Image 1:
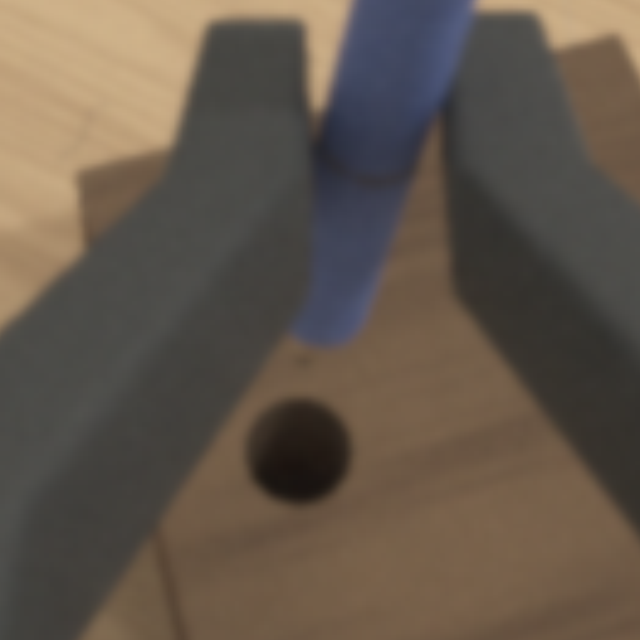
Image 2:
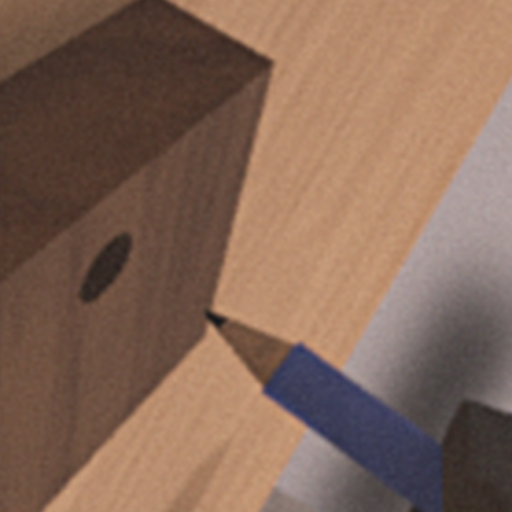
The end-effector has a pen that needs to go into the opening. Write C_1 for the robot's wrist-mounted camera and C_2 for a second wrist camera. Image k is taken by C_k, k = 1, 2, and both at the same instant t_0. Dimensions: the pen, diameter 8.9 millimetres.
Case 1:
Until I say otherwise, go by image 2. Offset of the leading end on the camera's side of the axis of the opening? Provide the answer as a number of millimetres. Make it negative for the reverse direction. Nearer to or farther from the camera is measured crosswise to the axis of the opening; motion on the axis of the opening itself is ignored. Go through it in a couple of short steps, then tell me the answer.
Image 2: leading end at (206, 312), opening at (106, 267)
Image 1: leading end at (303, 360), opening at (298, 450)
Let g be the gap along the axis, d the offset away from image 2's camera, and s the offset downward in image 2
s ≈ -1.7 mm
In image 2 it looks 14.3 mm out along the axis: 0.94 g + 0.35 d = 14.3
In image 1 it looks 8.3 mm out along the axis: 0.38 g + 0.79 d - 0.49 s = 8.3
Solving: g = 14.2 mm, d = 2.6 mm
Final answer: -2.6
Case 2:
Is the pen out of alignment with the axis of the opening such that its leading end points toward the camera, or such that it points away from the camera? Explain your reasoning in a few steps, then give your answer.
If it were straight, the pen would be seen about 75° from end-on
It's seen about 77° from end-on
Its back end leans 77 - 75 = 2° away from the camera, so its leading end points toward the camera
Final answer: toward
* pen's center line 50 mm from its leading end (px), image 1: (383, 98)
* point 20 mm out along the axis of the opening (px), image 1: (303, 365)
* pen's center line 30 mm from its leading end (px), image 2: (379, 439)
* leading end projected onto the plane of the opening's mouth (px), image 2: (119, 260)
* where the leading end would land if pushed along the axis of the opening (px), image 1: (299, 421)
